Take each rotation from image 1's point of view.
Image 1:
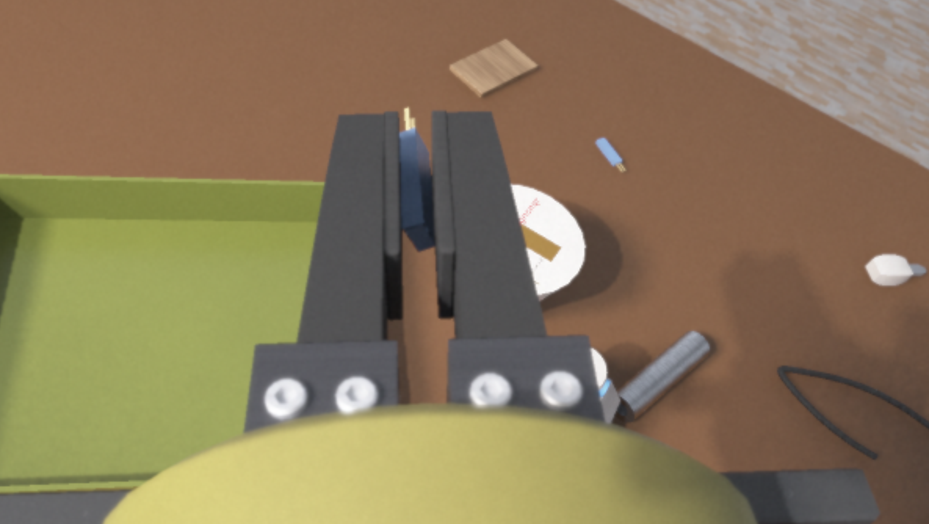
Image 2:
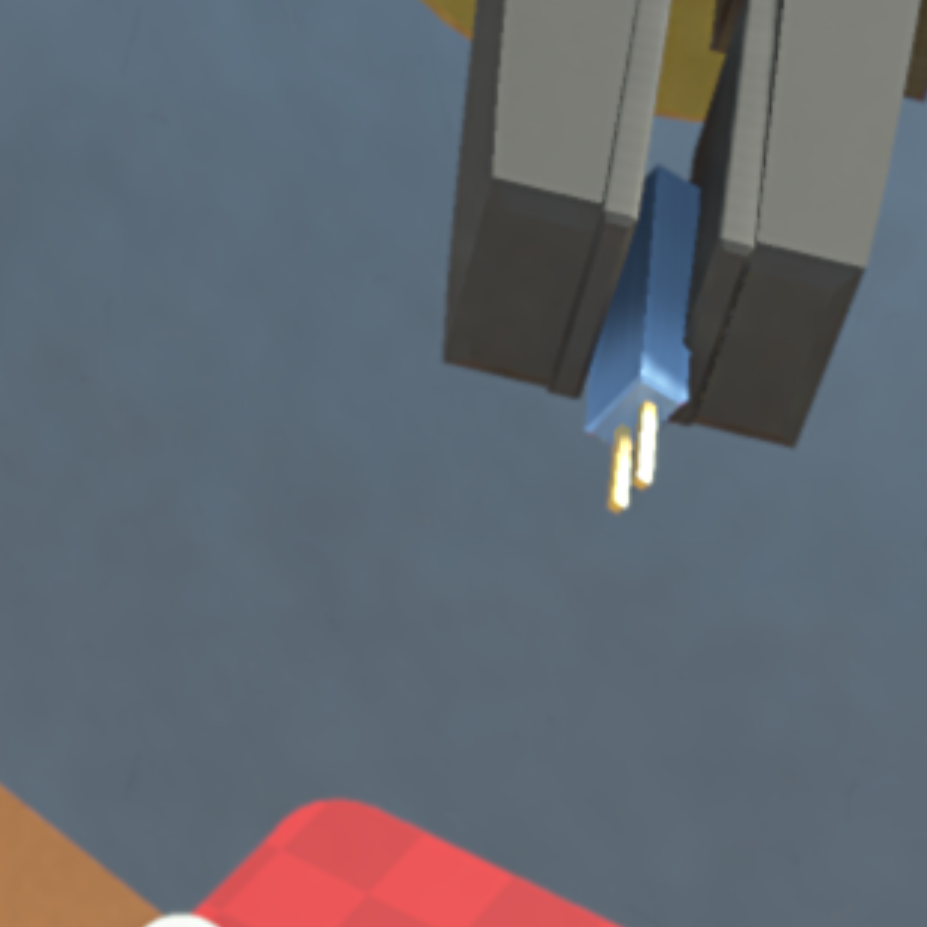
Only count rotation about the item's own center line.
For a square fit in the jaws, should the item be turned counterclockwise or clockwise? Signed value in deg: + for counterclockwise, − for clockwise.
-22.4
